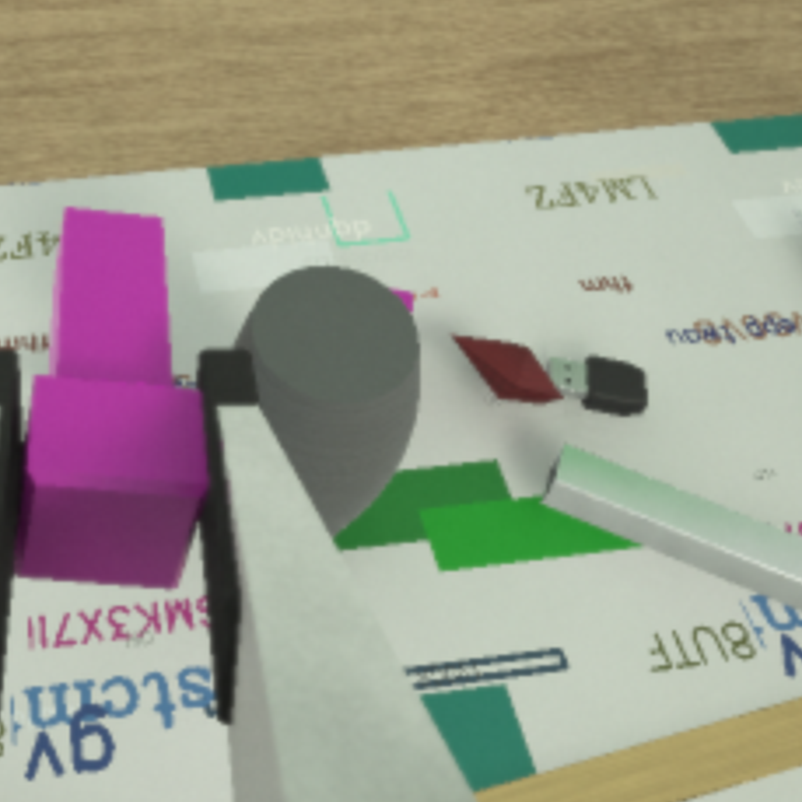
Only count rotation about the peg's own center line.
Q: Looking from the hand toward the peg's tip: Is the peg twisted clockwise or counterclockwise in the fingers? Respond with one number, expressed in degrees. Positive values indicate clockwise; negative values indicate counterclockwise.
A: 8

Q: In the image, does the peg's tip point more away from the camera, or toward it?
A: Away

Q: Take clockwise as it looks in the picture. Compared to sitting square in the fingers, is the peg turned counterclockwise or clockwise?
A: Clockwise

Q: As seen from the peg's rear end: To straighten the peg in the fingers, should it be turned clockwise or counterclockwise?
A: Counterclockwise
